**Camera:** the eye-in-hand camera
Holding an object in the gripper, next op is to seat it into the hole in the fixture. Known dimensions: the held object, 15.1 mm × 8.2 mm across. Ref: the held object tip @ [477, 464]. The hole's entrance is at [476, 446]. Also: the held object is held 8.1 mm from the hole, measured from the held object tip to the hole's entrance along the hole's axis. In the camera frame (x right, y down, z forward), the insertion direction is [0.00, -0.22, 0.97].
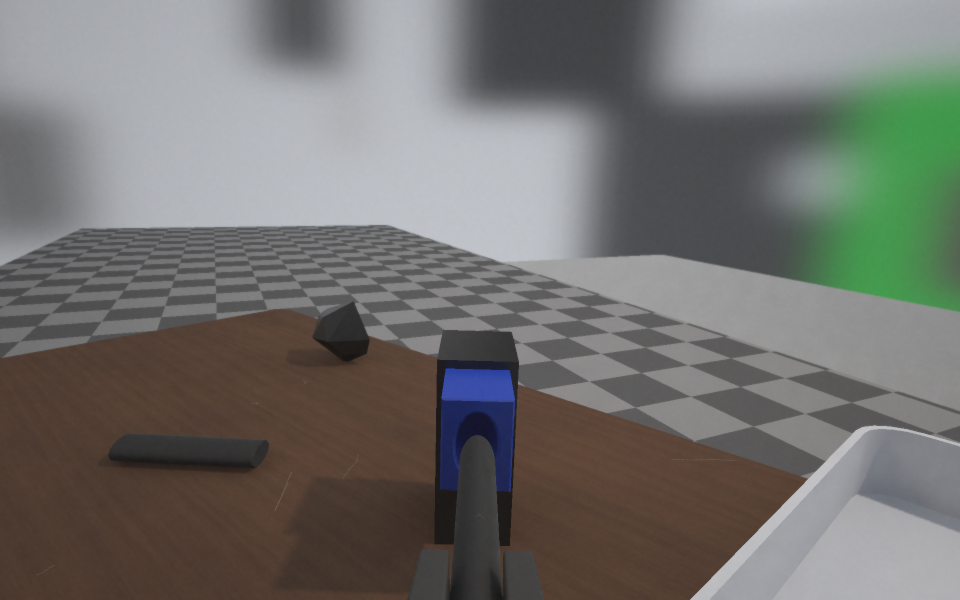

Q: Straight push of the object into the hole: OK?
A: Yes. It's lined up and straight, so guide it straight in.

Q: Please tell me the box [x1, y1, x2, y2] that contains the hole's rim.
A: [455, 414, 497, 478]

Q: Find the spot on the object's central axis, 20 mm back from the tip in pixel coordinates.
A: [476, 517]

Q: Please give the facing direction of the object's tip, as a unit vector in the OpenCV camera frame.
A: [0.01, -0.22, 0.98]

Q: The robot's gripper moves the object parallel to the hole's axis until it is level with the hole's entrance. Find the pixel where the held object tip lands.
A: [477, 447]
